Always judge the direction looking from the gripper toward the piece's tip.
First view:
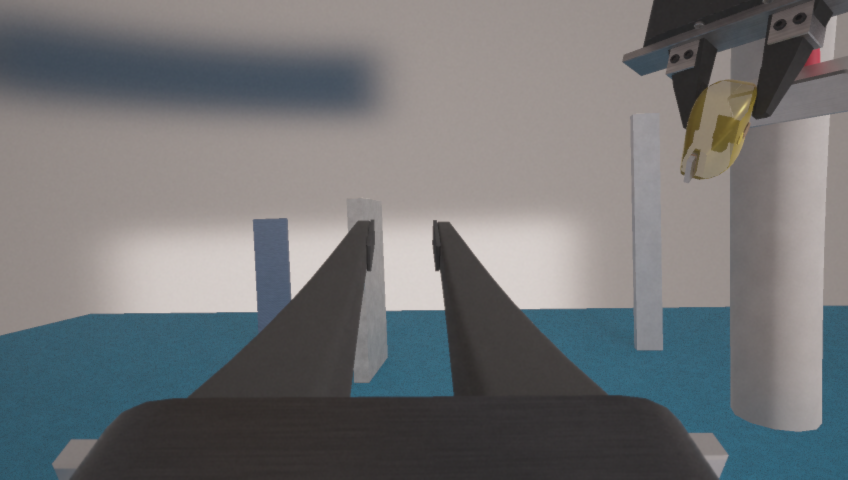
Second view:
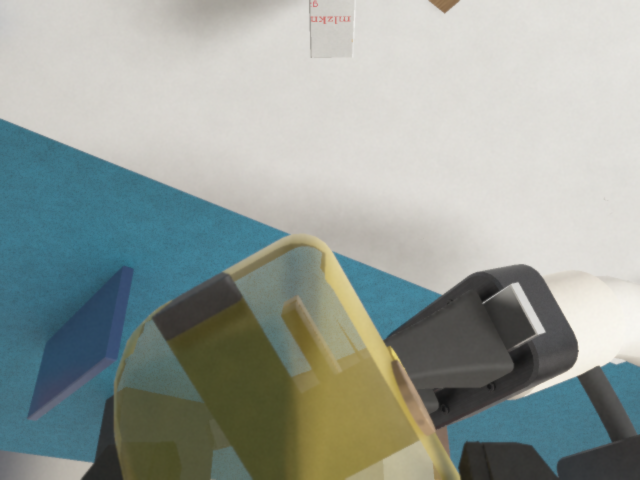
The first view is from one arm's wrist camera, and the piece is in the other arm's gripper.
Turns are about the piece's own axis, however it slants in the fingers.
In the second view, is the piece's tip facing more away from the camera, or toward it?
Away
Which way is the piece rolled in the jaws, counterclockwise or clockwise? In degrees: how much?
29.4° counterclockwise
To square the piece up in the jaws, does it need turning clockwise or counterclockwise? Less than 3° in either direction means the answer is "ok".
Clockwise
